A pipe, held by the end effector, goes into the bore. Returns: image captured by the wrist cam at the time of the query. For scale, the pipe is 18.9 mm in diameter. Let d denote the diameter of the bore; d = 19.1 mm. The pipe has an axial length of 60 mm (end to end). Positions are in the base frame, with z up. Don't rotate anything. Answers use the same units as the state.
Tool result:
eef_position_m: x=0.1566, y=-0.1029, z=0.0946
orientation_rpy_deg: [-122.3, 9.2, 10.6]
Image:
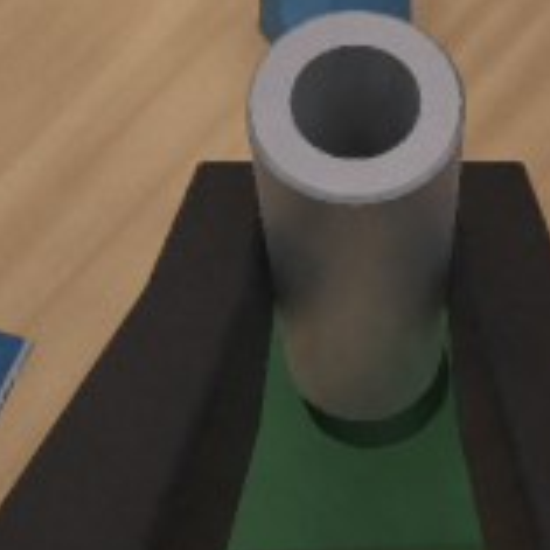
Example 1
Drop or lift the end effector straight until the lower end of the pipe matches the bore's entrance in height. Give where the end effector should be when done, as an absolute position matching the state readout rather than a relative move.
x=0.1566, y=-0.1029, z=0.0857
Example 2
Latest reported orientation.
[-122.3, 9.2, 10.6]
